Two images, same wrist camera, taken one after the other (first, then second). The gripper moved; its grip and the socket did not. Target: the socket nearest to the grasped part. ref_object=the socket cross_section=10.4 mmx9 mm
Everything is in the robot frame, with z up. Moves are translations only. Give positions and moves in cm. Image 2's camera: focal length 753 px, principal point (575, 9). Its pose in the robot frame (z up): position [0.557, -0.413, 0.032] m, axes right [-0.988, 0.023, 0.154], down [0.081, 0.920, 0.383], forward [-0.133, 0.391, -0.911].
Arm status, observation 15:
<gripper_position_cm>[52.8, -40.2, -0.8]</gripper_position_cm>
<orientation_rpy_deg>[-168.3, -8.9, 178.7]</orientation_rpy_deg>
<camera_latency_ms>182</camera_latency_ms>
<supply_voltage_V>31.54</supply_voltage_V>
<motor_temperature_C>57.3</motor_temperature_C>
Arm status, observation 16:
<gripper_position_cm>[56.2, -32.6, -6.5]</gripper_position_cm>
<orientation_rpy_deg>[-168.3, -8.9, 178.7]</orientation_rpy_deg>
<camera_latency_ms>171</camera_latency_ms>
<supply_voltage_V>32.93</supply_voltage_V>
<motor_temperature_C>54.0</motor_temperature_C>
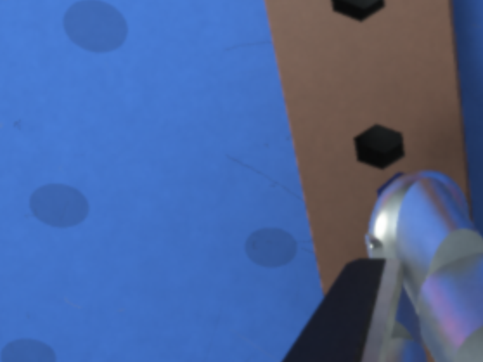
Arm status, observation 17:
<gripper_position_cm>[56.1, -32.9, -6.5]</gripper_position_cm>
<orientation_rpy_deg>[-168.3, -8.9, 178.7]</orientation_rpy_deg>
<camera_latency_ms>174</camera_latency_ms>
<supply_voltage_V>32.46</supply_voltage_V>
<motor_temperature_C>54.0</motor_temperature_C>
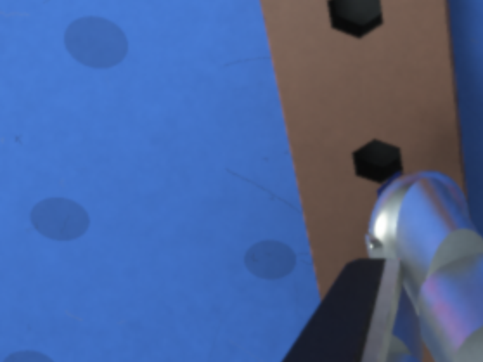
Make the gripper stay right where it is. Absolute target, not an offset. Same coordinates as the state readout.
[56.1, -32.9, -6.5]
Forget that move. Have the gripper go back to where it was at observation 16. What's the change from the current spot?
[0.1, 0.3, 0.0]
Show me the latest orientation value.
[-168.3, -8.9, 178.7]
